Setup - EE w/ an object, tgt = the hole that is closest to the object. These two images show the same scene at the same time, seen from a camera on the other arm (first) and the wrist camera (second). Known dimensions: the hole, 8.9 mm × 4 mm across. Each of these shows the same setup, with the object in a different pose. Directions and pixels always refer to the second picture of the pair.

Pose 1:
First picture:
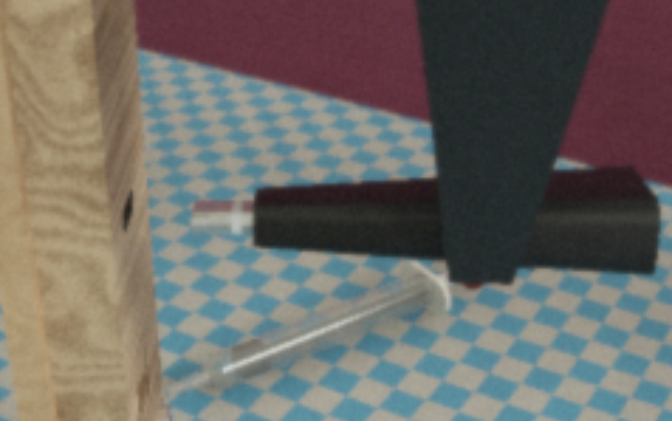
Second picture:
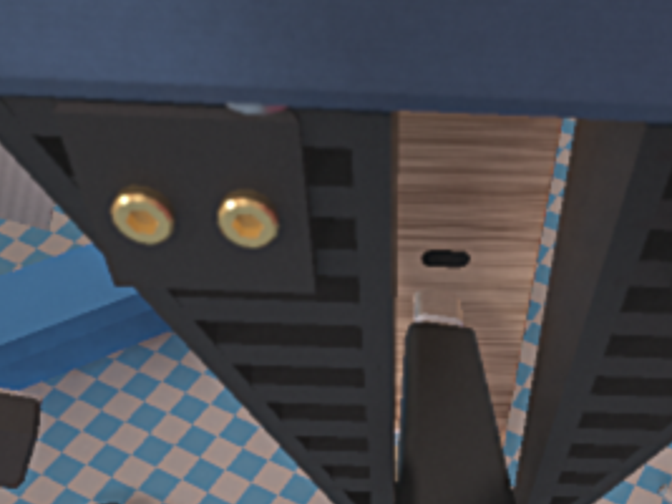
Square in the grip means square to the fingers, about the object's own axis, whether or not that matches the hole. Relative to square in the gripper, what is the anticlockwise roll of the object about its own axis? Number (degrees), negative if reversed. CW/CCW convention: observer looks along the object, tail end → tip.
-11.7

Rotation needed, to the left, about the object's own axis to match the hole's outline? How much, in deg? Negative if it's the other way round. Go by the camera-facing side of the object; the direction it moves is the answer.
11.7

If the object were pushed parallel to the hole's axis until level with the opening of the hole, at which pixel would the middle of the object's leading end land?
[435, 256]

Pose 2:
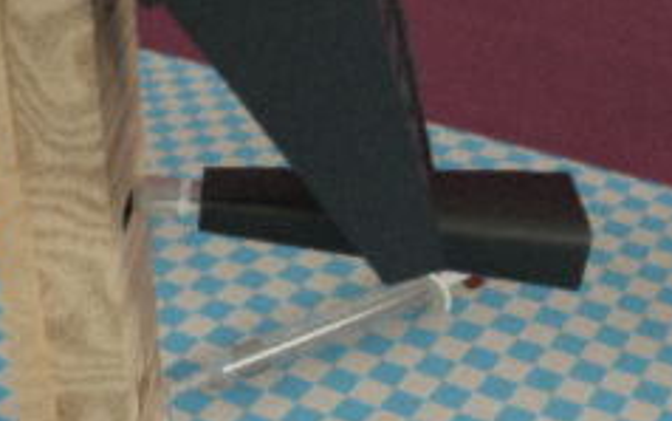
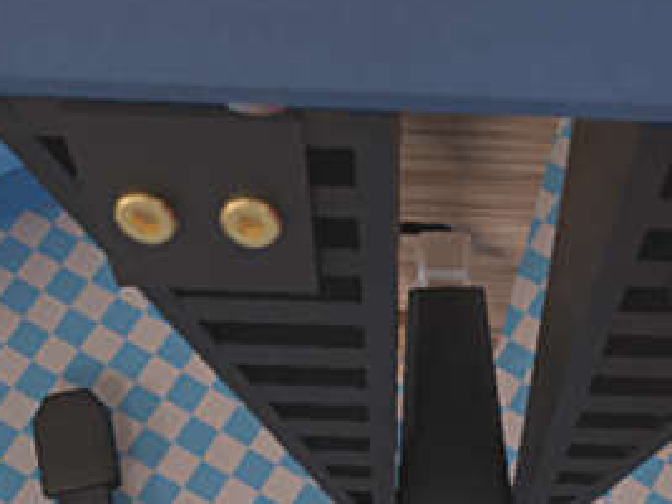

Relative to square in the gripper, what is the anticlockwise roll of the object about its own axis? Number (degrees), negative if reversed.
-0.2

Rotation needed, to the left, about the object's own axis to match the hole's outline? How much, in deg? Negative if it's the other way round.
0.0

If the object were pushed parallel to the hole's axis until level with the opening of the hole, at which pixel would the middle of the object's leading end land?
[443, 226]

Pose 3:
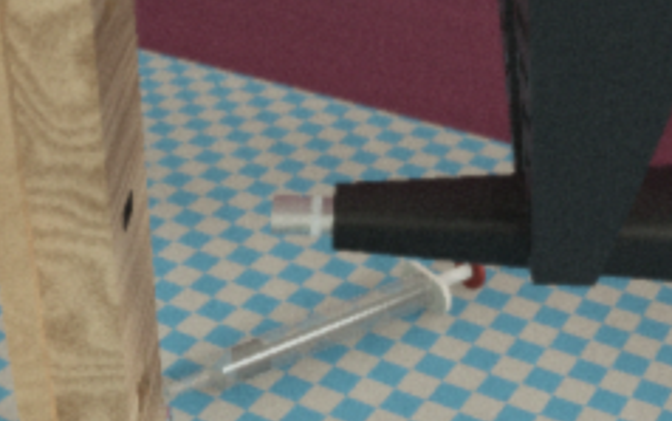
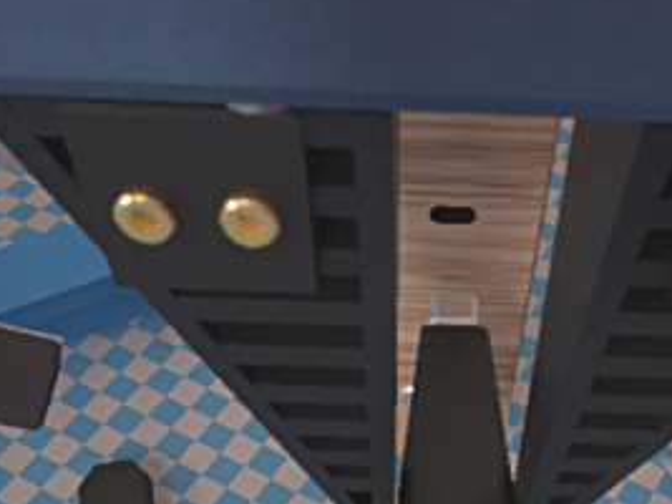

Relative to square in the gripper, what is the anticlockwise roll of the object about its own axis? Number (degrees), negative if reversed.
0.0

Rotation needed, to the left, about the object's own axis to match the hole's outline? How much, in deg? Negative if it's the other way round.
0.0

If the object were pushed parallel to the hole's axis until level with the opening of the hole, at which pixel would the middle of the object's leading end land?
[453, 215]

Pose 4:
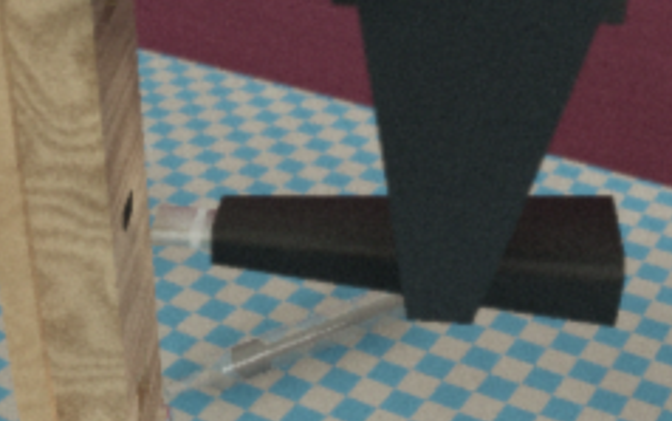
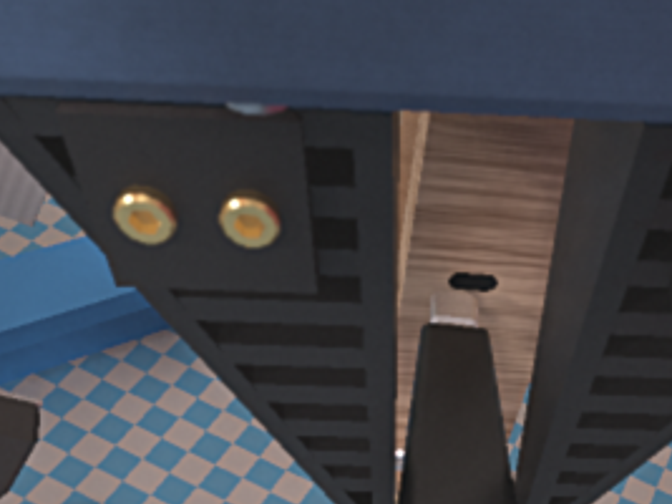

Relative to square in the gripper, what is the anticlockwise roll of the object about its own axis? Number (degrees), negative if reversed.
-5.4

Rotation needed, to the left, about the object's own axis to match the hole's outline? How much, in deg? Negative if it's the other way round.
-0.9

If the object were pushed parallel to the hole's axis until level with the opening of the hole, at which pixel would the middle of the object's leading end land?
[451, 280]

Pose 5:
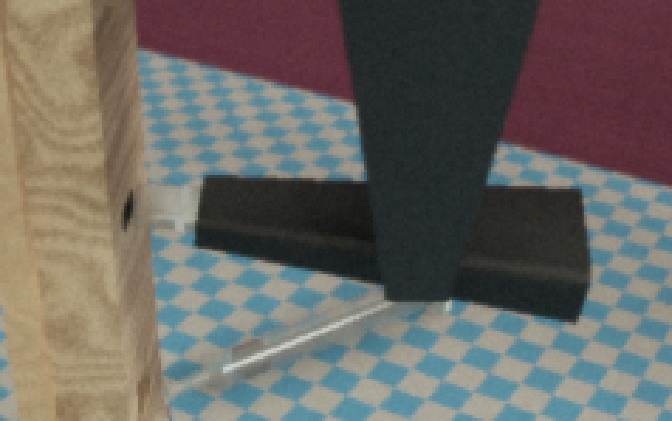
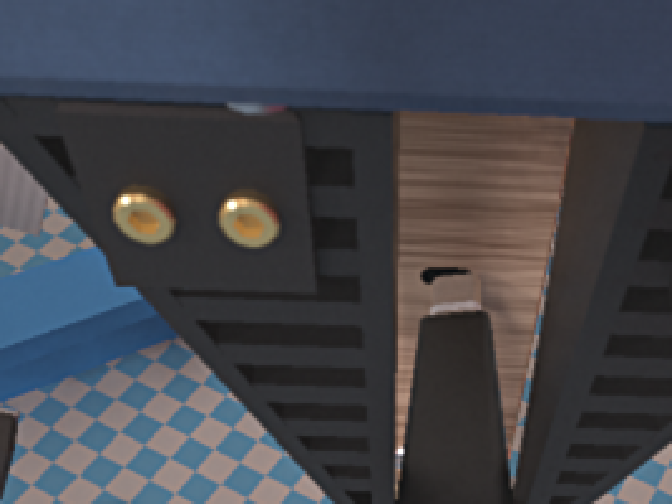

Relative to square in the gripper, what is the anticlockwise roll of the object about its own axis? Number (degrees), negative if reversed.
11.9

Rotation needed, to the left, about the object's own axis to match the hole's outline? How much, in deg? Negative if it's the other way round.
-11.9

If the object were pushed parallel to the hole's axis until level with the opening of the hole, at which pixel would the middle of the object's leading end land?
[456, 274]

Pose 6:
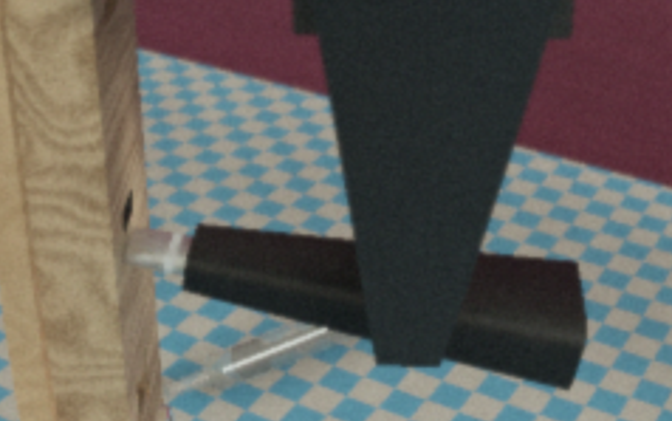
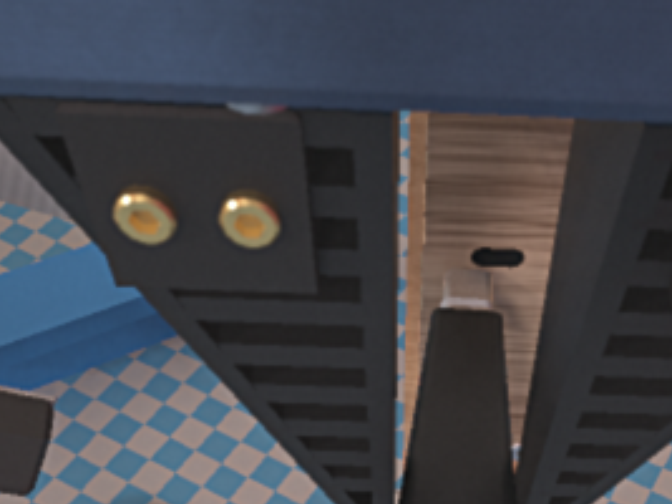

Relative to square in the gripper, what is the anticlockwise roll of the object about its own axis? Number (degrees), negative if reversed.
0.2

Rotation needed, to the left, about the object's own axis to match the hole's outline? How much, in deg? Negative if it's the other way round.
0.0

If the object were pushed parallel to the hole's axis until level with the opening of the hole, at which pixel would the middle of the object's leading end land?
[468, 272]
